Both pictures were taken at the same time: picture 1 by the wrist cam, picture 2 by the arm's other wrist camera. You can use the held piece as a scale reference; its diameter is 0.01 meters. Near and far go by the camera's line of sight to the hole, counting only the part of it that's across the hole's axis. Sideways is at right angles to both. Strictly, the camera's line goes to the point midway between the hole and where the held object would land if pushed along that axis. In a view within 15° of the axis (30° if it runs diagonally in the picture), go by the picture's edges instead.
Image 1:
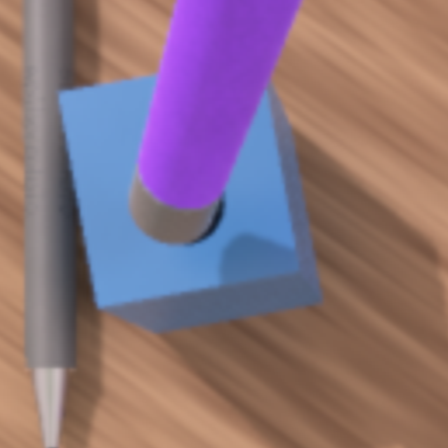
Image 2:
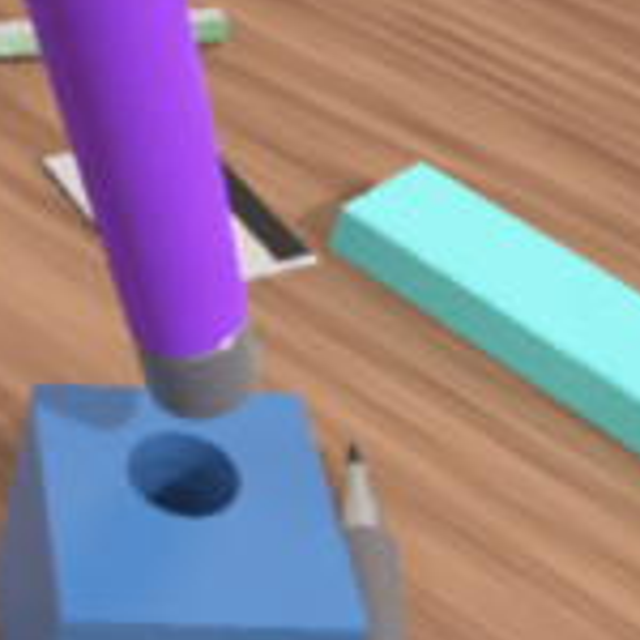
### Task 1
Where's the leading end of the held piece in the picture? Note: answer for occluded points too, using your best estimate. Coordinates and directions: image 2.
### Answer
(203, 378)
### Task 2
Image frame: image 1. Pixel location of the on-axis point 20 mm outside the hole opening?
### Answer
(145, 165)
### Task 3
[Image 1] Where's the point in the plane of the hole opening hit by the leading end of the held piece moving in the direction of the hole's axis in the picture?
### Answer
(187, 225)
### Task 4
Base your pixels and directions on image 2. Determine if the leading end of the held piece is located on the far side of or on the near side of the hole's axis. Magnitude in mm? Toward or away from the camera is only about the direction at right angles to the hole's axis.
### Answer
Far side, 3 mm
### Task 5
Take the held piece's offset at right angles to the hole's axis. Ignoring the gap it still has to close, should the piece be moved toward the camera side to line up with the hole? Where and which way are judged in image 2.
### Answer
Yes
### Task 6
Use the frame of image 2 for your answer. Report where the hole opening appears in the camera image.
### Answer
(183, 473)
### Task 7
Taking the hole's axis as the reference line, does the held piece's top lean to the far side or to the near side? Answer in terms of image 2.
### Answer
Near side
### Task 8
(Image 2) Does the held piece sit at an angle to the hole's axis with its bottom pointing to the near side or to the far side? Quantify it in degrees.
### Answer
Far side, 18 degrees
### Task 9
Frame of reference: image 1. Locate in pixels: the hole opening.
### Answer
(183, 204)
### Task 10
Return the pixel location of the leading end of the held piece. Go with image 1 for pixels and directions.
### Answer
(169, 209)
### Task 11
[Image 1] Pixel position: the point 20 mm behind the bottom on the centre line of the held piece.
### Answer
(196, 128)
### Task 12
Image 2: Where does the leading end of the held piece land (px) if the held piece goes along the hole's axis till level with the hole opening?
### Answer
(179, 451)
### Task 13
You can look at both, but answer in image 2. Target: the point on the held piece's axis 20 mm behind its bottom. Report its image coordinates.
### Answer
(167, 241)
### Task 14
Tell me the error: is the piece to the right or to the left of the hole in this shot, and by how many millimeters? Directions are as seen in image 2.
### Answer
To the left, 1 millimeter
